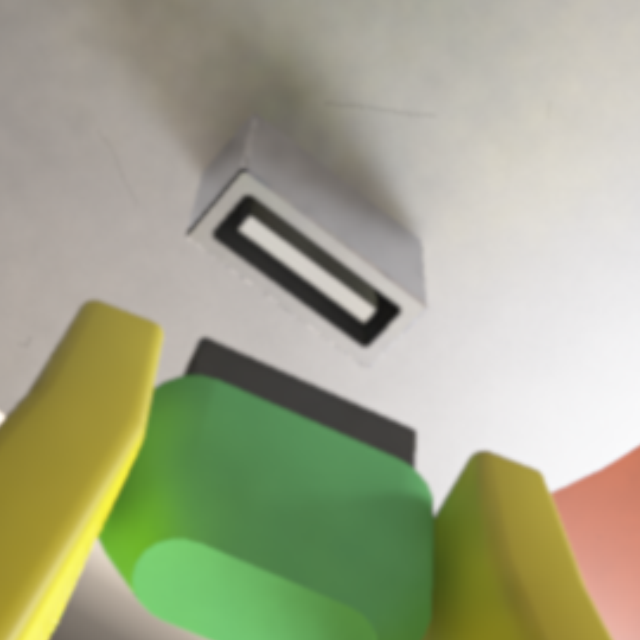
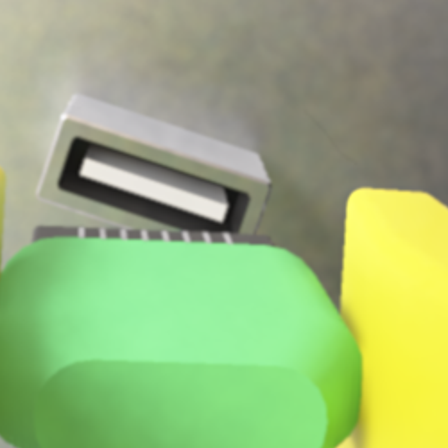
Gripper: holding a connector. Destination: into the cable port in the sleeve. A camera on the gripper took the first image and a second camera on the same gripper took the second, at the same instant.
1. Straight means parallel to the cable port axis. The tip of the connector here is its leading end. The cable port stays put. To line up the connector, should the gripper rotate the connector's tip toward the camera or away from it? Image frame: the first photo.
Rotate the tip 2.5° toward the camera.
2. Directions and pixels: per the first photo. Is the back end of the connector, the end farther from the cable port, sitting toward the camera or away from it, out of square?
Toward the camera
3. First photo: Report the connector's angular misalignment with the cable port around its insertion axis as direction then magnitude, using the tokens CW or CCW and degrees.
CCW 14.9
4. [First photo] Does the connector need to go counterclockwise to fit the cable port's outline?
No
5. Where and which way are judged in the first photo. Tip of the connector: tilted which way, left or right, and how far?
3.6° to the right
